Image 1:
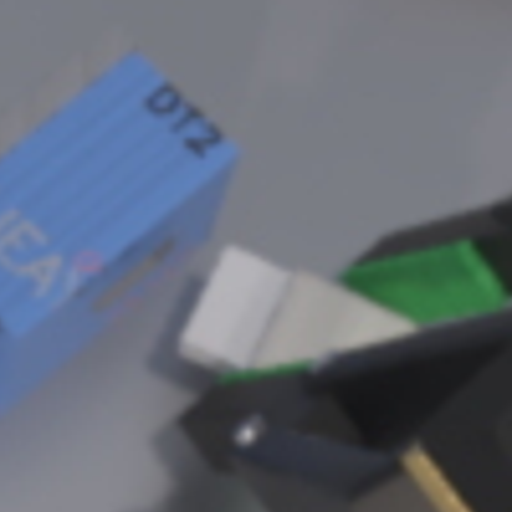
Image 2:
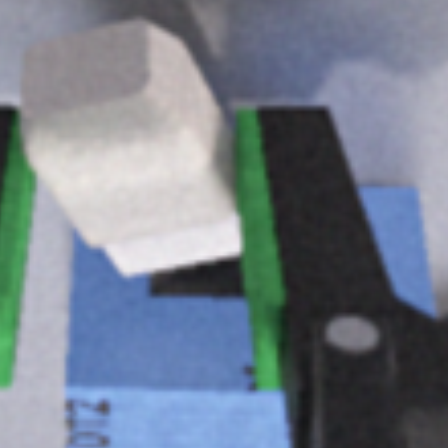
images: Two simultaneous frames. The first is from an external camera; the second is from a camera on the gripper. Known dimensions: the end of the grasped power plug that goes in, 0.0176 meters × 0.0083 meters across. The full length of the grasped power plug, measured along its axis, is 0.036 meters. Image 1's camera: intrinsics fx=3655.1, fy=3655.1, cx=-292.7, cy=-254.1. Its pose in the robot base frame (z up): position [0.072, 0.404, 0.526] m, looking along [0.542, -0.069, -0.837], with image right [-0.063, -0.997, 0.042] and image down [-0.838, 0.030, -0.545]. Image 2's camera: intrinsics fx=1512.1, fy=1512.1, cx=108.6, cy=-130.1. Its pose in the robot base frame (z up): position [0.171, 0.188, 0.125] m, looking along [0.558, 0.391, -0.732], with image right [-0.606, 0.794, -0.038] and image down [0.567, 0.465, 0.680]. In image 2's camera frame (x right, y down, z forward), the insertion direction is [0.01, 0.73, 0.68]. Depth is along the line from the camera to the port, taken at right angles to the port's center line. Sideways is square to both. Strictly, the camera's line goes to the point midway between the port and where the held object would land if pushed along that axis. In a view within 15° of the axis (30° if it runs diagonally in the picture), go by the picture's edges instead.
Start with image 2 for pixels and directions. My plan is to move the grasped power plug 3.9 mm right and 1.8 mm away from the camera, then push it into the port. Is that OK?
No. Tilt the grasped power plug's rear end 20° right and 3° away from the camera, pivoting on its tip. Then make that move, and push it straight in.
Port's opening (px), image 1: (134, 276)
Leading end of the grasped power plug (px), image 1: (201, 302)
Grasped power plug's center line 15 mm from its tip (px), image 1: (292, 345)
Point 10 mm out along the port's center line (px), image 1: (180, 322)
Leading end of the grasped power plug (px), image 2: (190, 234)
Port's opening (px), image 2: (218, 268)
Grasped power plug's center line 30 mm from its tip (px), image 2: (104, 99)
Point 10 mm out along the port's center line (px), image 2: (221, 225)
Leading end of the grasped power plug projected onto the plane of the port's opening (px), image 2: (188, 278)
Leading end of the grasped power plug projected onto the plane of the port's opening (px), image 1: (154, 256)
